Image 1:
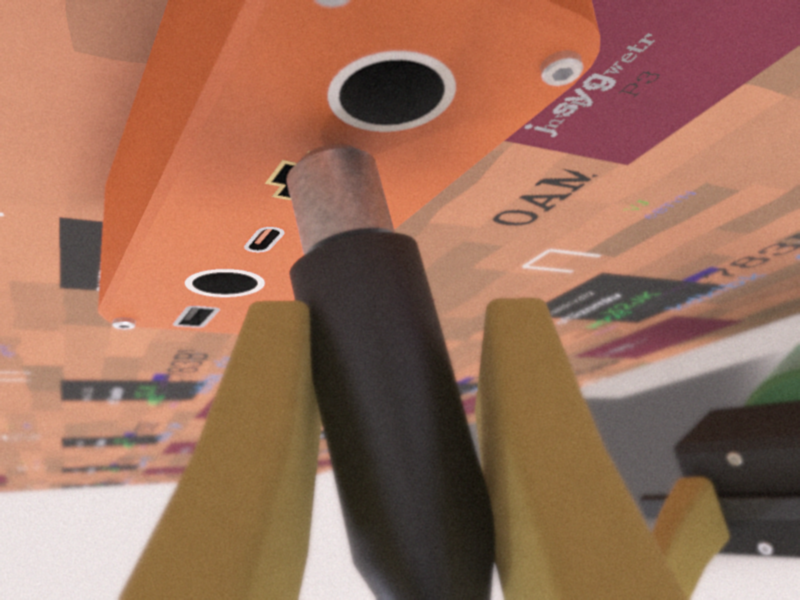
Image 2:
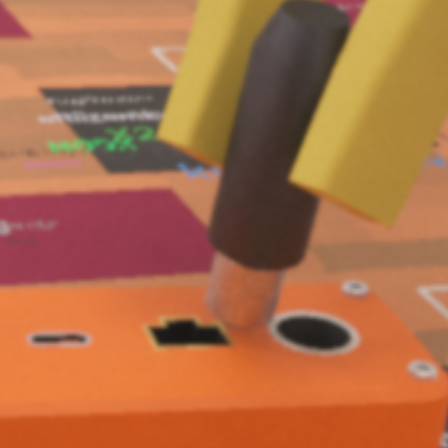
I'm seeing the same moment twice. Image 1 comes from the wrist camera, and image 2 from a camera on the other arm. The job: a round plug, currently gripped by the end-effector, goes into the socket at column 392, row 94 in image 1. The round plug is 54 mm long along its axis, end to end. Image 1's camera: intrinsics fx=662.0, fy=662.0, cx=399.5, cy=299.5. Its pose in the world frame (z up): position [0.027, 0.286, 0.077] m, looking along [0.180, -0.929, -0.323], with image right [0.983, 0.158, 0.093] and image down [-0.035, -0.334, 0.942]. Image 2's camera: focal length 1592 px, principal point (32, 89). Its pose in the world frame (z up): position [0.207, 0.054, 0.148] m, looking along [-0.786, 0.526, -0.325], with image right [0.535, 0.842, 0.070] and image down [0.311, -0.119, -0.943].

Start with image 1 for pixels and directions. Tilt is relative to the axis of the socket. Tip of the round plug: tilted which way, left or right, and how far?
9° to the left

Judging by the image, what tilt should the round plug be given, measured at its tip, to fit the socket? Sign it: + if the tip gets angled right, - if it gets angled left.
9°

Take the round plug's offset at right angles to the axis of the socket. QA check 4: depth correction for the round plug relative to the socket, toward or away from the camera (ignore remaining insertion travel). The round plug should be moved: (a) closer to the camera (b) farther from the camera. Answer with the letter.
a

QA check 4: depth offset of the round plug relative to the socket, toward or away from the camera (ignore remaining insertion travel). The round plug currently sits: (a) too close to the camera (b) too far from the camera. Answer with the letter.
b

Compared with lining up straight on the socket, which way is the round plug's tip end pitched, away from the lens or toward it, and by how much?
Toward the lens, 2°

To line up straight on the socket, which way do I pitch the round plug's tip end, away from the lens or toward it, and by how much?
Away from the lens, 2°

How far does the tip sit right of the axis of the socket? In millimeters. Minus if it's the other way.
-8.2

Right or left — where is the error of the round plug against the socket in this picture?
Left

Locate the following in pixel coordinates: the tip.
(329, 161)

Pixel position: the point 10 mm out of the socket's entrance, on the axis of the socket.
(400, 171)

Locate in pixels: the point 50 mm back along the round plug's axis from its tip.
(432, 572)

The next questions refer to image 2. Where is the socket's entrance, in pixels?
(313, 332)

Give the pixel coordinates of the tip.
(237, 314)

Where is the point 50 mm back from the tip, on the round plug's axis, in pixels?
(309, 37)

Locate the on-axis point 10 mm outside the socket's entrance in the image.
(321, 276)

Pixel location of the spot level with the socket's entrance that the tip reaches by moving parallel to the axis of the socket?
(236, 328)

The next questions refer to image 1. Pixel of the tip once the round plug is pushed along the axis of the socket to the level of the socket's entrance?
(328, 145)

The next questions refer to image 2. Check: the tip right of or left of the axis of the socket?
Left

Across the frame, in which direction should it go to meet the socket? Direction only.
right
